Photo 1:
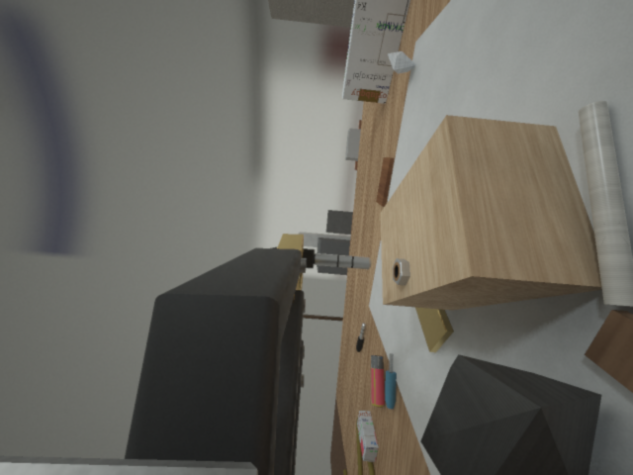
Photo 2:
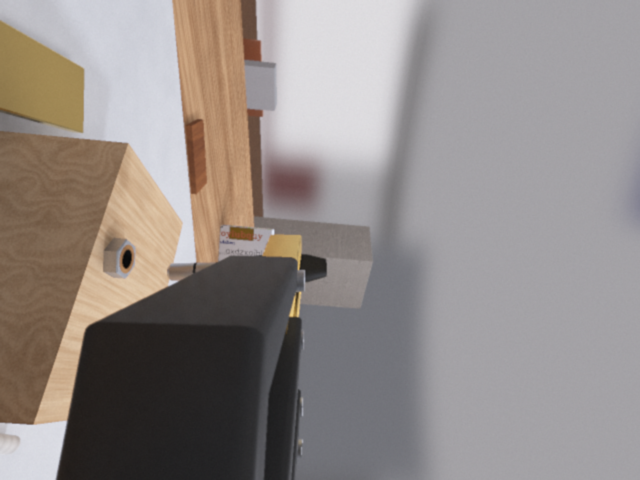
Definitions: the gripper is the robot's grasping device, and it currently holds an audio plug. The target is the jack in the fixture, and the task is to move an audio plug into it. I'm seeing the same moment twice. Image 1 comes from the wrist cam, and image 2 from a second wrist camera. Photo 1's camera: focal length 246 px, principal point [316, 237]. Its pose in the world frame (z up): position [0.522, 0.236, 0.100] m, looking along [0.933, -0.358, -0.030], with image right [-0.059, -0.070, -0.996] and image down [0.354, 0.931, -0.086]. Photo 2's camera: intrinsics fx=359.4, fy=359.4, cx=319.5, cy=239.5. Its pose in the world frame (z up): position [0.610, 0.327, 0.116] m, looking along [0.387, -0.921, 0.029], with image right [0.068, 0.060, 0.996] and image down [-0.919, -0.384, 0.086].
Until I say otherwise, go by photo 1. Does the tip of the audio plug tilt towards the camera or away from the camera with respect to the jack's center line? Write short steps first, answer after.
If it were straight, the audio plug would be seen about 75° from end-on
It's seen about 83° from end-on
Its rear end leans 83 - 75 = 8° away from the camera, so its tip points towards the camera
=> Towards
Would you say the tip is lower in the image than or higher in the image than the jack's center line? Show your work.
Tip at [370, 263], jack at [396, 271]
Gap along the axis ≈ 14.6 mm
Pushed straight in, it lands at [398, 265]
Its miss has a component of 5.5 px up in the image
Scale that way ≈ 1.9 px/mm
Offset = 5.5 / 1.9 = 2.9 mm
=> Higher
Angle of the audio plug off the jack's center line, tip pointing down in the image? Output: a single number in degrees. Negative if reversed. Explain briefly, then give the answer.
Tip at [370, 263]
30 mm back along its center line: [313, 259]
If it were straight, that would be at [313, 258]
The difference has a component of 0.0 px down in the image
At about 1.91 px/mm, that's 0.0 / 1.91 = 0.0 mm
Its rear end leans asin(0.0 / 30) = 0° that way
=> 0
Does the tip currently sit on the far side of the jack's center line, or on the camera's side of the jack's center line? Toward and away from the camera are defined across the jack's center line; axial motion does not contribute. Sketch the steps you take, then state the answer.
Photo 1: tip at [370, 263], jack at [396, 271]
Photo 2: tip at [168, 272], jack at [127, 259]
Let g be the gap along the axis, d the offset away from photo 1's camera, and s the offset downward in photo 1
s ≈ -2.9 mm
In photo 1 it looks 12.9 mm out along the axis: 0.94 g + 0.34 d = 12.9
In photo 2 it looks 3.4 mm across the axis (down is positive): -0.84 d - 0.54 s = 3.4
Solving: g = 14.5 mm, d = -2.2 mm
=> Camera's side
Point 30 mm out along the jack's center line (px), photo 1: [340, 266]
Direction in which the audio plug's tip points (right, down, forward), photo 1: [0.99, 0.07, -0.10]
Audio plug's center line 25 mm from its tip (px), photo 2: [240, 270]
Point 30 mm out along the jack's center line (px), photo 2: [212, 266]
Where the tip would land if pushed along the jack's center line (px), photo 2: [127, 268]
